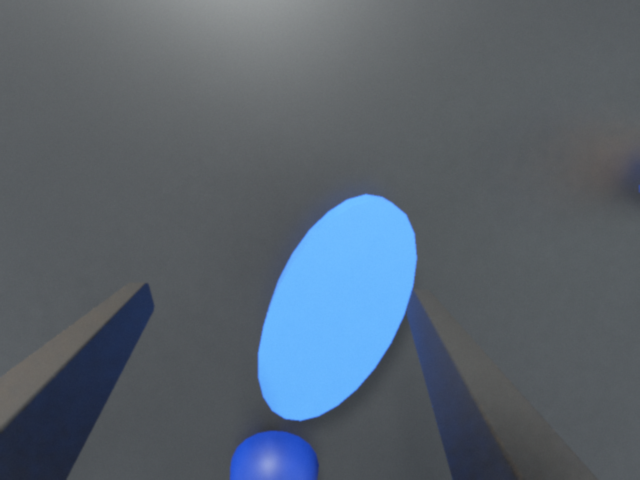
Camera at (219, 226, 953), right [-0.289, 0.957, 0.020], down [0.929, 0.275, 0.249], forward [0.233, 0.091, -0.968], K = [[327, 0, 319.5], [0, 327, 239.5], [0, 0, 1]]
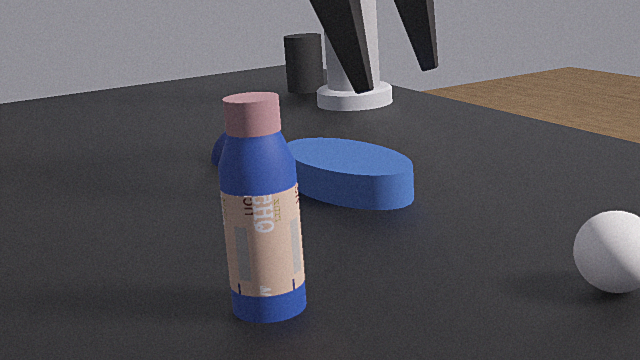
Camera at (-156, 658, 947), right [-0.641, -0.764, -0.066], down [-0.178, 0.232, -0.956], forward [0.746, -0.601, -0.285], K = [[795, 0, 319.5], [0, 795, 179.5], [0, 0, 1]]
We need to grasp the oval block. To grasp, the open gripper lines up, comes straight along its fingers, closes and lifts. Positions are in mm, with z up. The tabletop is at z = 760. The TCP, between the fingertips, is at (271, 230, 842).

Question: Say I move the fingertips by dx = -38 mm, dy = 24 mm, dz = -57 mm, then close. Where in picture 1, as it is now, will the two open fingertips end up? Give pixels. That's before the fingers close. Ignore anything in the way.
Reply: (264, 194) and (447, 200)

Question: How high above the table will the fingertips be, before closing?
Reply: 26 mm

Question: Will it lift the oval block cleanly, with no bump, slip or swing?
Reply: No

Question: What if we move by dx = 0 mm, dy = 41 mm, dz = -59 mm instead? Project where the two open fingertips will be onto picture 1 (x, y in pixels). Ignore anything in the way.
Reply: (278, 270) and (447, 274)

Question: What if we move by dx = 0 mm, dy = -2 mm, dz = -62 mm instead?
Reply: (201, 247) and (373, 251)
